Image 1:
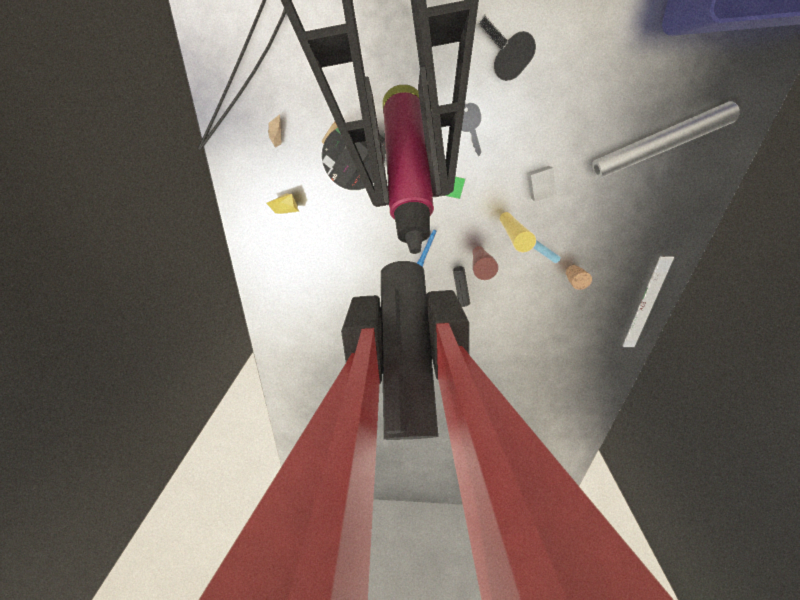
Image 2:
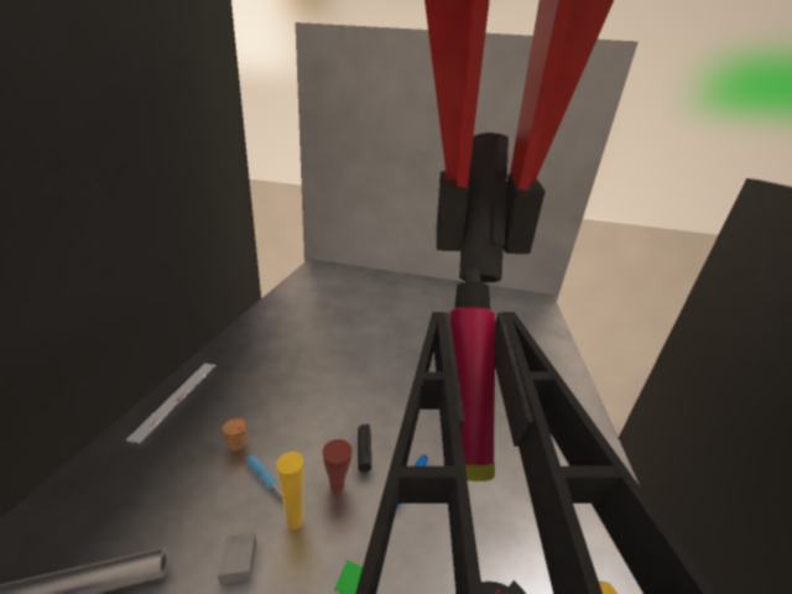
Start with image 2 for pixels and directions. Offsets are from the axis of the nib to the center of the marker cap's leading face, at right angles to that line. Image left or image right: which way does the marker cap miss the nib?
Image right
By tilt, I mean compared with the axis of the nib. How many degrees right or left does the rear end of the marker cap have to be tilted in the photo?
2° left.
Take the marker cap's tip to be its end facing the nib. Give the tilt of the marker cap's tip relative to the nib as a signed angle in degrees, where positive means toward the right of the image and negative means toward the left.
-2°
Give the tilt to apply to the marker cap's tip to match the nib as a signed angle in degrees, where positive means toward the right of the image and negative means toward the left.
+2°
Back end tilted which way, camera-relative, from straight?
Toward the camera.
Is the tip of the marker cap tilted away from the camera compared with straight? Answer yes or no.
yes
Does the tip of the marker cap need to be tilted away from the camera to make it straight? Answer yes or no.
no
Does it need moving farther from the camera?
No.
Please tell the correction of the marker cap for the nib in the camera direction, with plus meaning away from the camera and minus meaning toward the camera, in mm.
-13 mm
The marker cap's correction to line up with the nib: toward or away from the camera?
Toward
